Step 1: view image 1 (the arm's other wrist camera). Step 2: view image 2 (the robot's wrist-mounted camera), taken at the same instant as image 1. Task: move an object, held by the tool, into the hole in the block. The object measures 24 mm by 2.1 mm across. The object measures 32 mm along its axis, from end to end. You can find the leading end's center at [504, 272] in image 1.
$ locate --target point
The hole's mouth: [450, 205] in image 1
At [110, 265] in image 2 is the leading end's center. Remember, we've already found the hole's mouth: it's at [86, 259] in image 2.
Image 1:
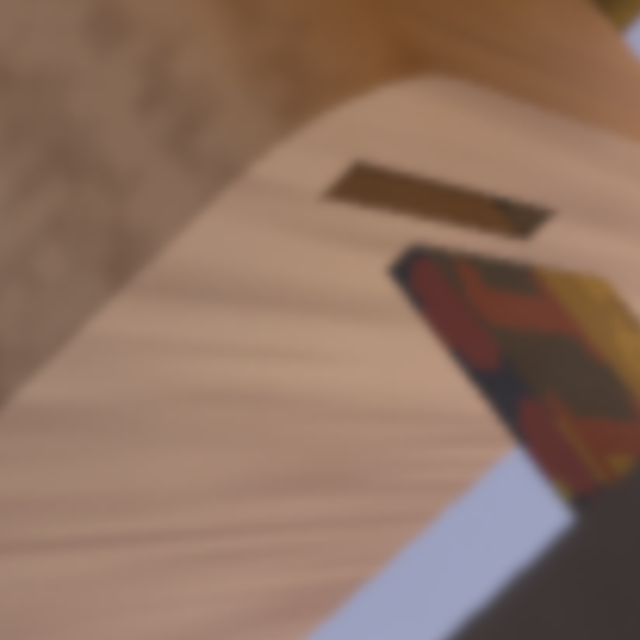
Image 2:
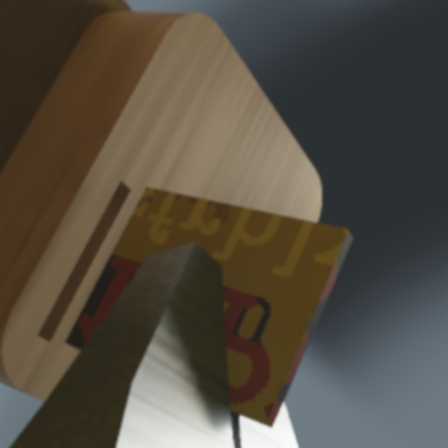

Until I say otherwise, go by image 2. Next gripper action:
It's lined up and straight, so guide it straight in.
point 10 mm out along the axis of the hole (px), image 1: [567, 351]
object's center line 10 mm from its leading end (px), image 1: [622, 422]
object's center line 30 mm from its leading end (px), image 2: [296, 321]
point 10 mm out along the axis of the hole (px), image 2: [137, 274]
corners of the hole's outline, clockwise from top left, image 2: [120, 180], [131, 189], [50, 342], [37, 335]
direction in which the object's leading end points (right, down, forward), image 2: [-0.81, -0.20, 0.55]
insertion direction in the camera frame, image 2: [-0.80, -0.20, 0.56]
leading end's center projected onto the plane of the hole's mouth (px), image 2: [87, 258]
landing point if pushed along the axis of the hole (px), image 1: [451, 206]
